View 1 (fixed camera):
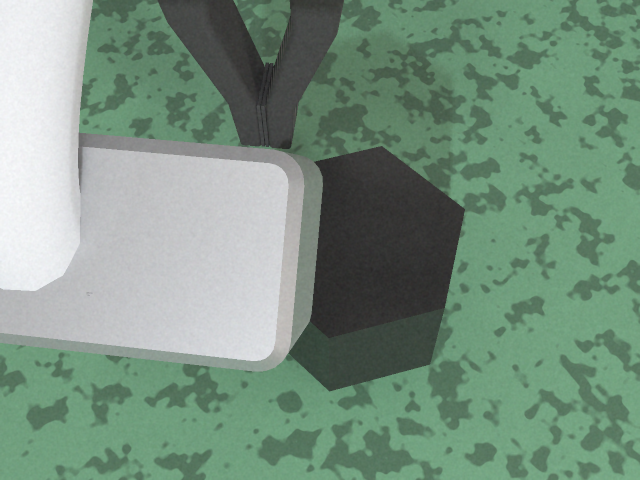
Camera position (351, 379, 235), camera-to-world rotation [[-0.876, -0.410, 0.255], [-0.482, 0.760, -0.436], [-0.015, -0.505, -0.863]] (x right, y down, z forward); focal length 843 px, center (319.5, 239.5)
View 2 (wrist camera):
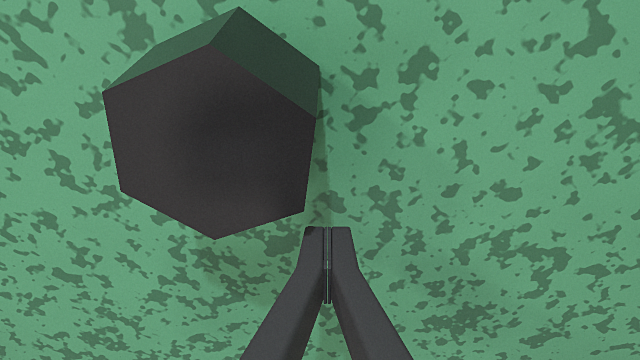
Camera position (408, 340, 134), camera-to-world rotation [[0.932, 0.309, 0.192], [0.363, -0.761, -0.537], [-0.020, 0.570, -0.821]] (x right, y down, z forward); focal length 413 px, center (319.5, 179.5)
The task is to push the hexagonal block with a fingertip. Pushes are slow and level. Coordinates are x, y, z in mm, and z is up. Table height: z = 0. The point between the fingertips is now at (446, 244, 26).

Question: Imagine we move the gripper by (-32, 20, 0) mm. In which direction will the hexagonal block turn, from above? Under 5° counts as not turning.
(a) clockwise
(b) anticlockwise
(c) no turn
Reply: c

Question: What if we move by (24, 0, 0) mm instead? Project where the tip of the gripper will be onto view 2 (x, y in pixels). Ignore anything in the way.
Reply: (386, 262)

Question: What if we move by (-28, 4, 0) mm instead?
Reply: (256, 213)

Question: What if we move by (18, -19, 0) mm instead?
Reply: (352, 289)

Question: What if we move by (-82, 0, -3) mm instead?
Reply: (93, 167)

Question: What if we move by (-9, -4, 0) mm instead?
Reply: (300, 245)
